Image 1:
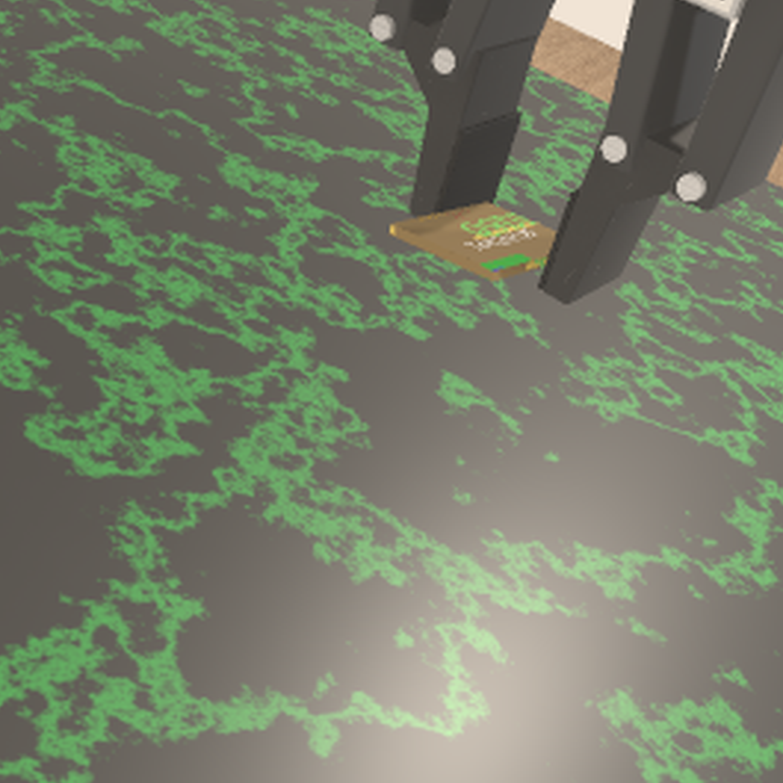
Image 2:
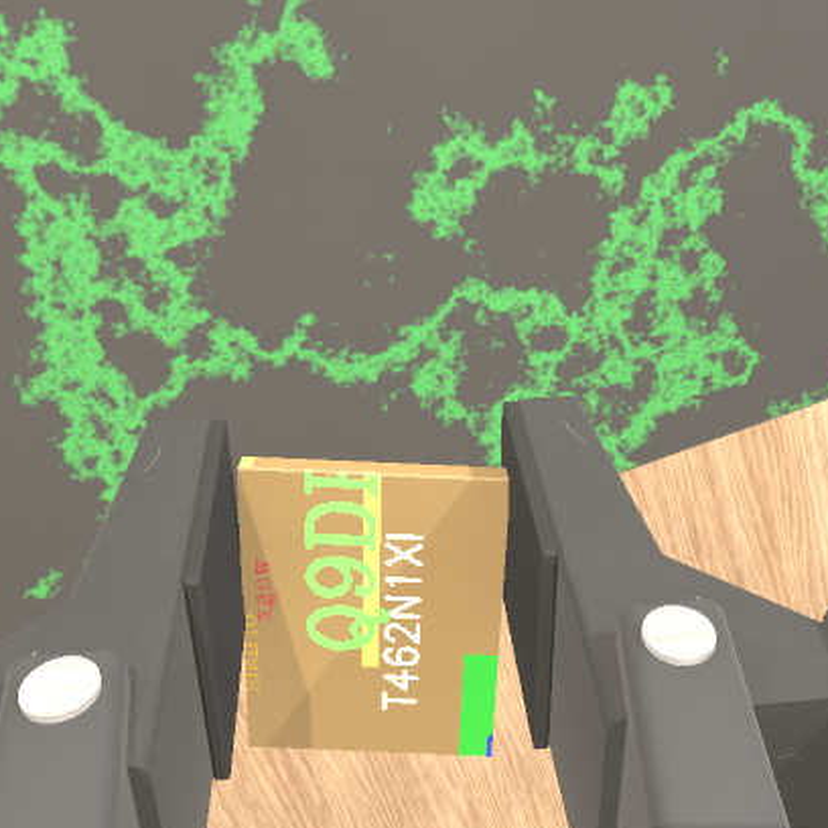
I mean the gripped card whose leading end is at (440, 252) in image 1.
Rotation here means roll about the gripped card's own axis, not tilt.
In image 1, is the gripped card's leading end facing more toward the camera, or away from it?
Toward
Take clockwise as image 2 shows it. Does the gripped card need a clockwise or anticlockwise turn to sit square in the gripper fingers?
Anticlockwise
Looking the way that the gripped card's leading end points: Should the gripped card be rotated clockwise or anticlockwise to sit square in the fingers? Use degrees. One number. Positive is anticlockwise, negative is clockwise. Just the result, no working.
7
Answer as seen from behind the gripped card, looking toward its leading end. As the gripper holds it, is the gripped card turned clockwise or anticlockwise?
Clockwise
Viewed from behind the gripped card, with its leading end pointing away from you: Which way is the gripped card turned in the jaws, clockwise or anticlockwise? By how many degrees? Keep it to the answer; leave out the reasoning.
7 degrees clockwise
